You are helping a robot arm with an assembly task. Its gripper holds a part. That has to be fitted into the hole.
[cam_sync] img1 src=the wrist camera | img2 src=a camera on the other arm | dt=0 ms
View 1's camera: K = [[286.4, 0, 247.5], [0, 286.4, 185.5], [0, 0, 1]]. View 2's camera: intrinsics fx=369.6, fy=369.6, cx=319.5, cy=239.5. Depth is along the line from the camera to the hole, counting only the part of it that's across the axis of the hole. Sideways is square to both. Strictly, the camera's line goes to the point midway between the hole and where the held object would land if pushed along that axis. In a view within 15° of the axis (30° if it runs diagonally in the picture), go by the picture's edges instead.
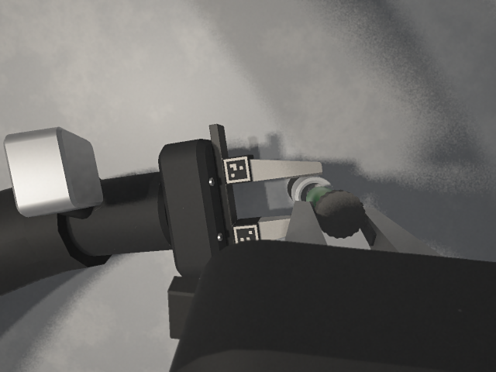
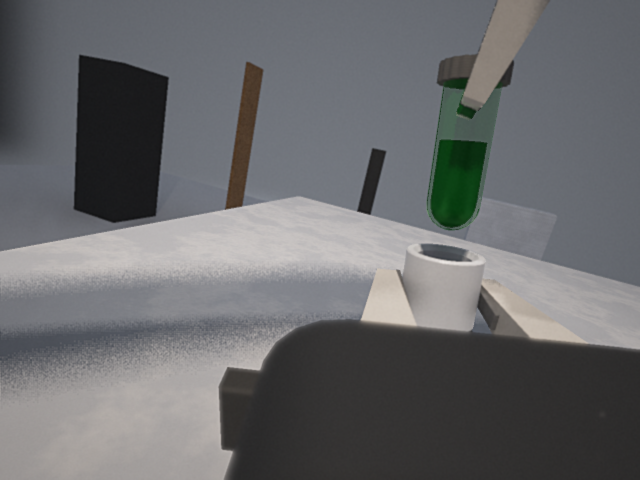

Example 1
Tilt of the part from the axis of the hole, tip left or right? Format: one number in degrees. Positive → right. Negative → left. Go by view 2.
0
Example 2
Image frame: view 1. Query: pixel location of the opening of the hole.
(315,197)
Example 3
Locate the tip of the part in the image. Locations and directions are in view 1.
(317,198)
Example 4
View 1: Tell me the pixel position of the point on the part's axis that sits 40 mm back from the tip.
(336,211)
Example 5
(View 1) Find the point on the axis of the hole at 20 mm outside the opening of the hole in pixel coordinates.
(322,202)
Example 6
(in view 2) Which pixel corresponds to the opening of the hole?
(445,252)
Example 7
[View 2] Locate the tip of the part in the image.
(448,229)
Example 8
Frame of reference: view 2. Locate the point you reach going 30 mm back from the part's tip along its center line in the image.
(465,127)
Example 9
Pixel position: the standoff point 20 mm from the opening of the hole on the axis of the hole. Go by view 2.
(455,188)
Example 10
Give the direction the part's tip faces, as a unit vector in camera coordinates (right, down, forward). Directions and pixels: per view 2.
[-0.08, 0.97, 0.24]
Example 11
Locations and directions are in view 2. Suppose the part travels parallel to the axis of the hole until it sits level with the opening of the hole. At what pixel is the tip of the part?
(444,252)
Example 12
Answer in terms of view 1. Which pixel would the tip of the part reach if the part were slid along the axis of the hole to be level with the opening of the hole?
(315,196)
